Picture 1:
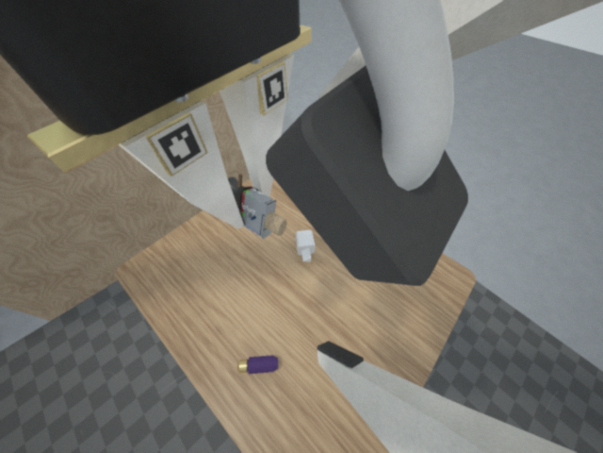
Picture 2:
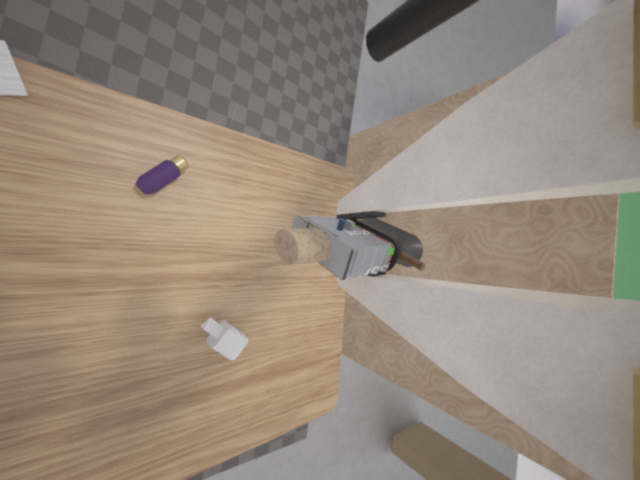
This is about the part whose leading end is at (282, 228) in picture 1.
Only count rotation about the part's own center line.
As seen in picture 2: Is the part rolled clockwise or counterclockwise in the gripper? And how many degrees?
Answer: clockwise, 24°
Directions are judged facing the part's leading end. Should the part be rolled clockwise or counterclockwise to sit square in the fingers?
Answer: counterclockwise
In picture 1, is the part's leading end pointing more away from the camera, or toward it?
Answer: toward
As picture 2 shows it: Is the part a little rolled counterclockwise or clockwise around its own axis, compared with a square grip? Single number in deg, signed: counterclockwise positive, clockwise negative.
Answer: -24
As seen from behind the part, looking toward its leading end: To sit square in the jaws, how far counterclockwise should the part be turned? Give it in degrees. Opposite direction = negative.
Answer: -24
